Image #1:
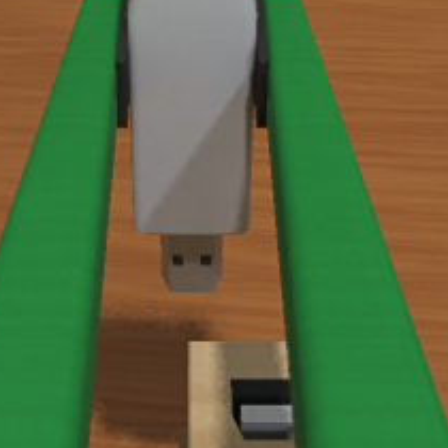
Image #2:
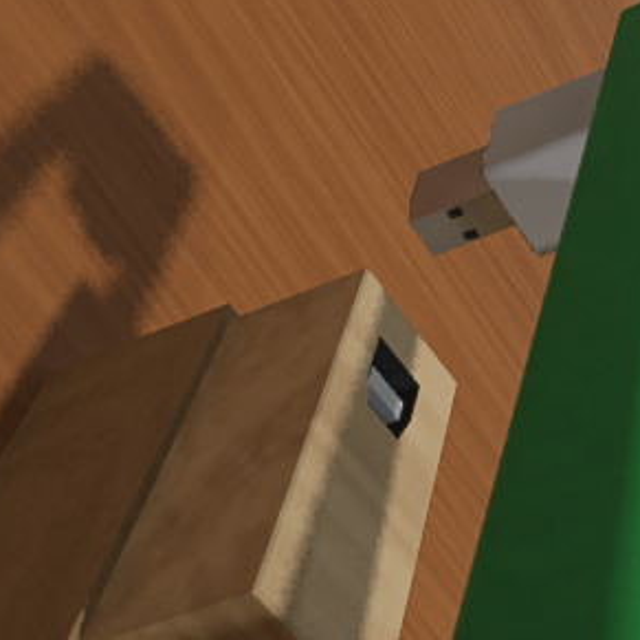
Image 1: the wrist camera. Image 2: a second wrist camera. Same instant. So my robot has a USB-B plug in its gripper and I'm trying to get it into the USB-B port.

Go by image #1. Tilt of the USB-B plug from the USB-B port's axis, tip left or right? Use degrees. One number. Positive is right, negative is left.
0
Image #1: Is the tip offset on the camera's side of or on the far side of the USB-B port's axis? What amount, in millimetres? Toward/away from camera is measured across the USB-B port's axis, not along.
far side, 14.6 mm
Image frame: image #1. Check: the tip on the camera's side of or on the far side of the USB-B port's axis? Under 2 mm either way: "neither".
far side
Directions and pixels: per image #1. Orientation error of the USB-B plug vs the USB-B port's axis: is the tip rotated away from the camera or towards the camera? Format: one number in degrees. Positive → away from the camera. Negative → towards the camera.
0
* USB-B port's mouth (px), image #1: (268, 409)
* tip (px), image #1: (191, 270)
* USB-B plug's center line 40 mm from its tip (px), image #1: (192, 16)
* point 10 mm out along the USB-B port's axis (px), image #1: (270, 350)
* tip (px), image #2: (426, 218)
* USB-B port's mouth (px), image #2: (391, 390)
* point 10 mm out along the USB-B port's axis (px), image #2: (470, 362)
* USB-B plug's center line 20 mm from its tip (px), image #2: (576, 160)
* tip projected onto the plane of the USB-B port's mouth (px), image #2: (381, 235)
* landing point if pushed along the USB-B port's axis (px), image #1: (191, 305)
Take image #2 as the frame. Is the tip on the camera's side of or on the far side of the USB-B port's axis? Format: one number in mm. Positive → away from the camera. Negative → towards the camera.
+6.1
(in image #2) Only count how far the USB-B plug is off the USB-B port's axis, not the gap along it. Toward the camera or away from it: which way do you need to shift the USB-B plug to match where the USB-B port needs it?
Toward
